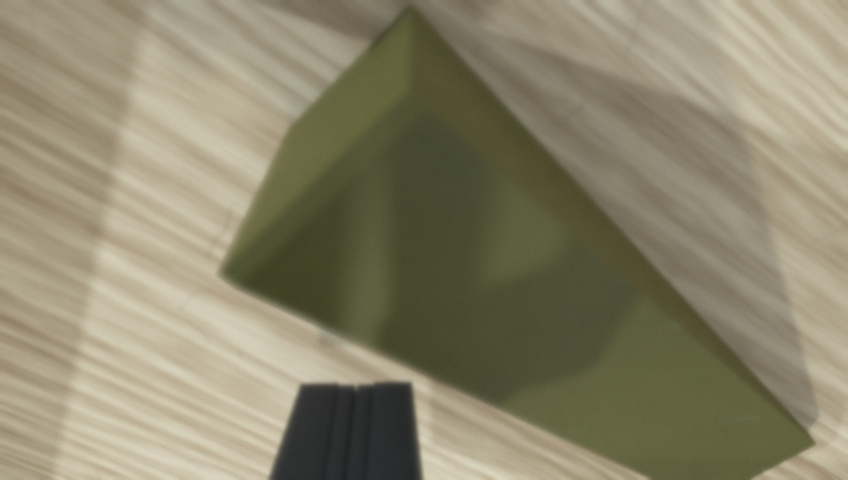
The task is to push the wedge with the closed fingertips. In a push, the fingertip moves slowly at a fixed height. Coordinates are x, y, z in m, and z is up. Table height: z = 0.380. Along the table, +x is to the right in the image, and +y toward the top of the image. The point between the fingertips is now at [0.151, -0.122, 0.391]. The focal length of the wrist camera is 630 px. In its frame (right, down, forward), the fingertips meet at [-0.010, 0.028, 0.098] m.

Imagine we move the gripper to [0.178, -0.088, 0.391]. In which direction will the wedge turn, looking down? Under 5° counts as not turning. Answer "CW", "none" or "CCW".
CW

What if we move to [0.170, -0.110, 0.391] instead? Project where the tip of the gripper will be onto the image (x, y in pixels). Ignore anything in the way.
[489, 364]
